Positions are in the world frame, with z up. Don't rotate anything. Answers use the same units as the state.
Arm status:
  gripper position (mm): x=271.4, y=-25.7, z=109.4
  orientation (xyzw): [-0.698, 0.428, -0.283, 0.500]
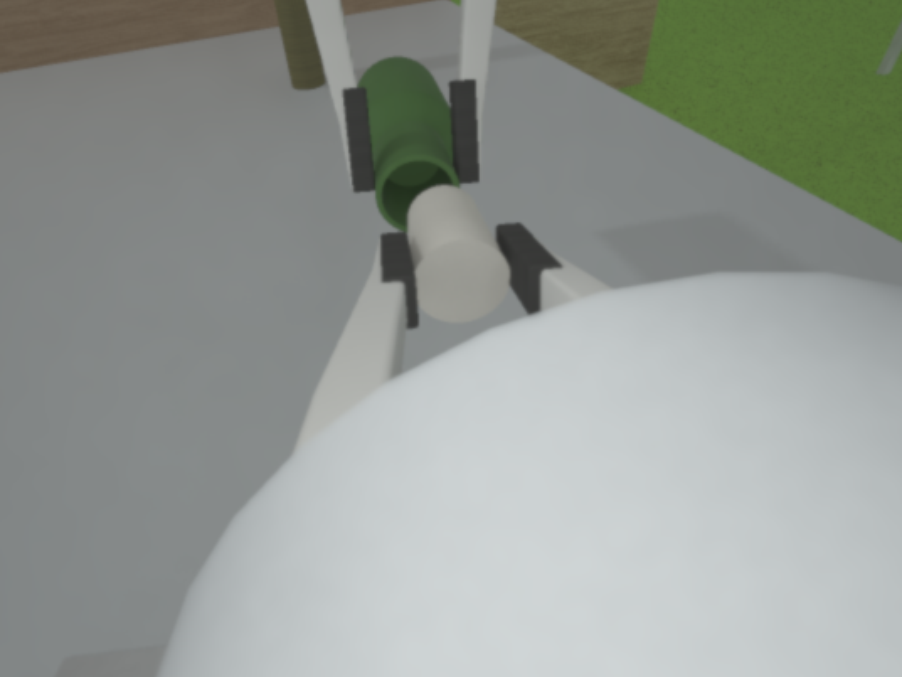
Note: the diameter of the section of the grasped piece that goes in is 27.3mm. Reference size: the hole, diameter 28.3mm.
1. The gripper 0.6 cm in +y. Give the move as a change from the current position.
x=0.0, y=6.0, z=0.0
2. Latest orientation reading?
[-0.698, 0.428, -0.283, 0.500]
